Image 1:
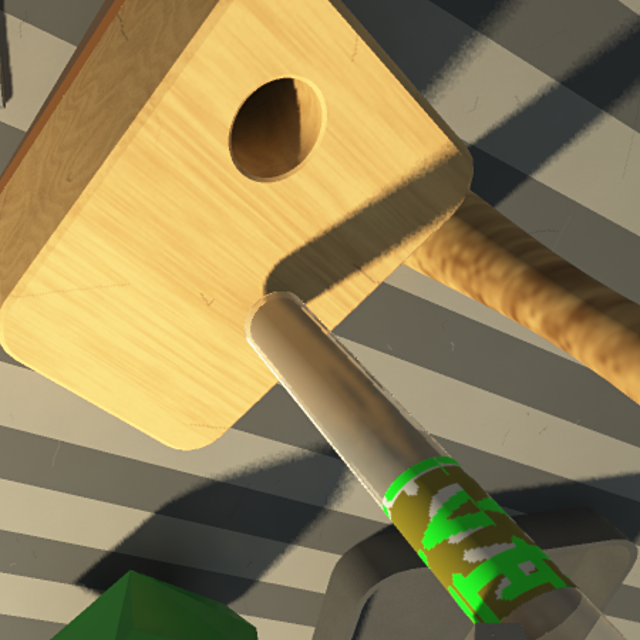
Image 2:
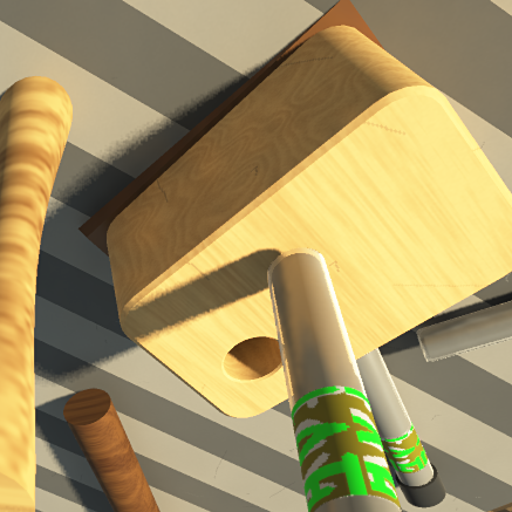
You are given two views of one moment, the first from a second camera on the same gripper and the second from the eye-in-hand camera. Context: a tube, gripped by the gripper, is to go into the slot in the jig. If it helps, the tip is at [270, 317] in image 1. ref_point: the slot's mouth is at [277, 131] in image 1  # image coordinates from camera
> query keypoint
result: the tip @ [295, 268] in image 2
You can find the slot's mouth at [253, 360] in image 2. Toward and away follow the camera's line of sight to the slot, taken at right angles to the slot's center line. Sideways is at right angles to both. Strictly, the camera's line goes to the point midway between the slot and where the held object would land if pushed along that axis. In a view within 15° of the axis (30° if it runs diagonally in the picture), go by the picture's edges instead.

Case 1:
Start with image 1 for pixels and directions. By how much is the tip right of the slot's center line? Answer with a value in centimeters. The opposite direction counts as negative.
-1.58
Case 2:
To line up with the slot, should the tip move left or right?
right
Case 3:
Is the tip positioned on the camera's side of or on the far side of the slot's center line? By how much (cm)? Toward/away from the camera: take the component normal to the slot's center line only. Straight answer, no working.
far side, 2.33 cm
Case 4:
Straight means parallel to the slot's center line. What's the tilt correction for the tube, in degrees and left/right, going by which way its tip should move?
7° right
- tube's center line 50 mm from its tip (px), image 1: [443, 514]
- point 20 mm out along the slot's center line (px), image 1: [323, 184]
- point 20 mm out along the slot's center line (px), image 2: [275, 416]
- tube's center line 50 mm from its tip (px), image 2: [334, 433]
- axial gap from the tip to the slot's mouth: 0.47 cm
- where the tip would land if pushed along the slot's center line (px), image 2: [288, 257]
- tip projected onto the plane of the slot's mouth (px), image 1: [263, 303]
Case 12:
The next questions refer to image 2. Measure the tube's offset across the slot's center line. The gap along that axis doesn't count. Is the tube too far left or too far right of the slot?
right
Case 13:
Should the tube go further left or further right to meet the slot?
left
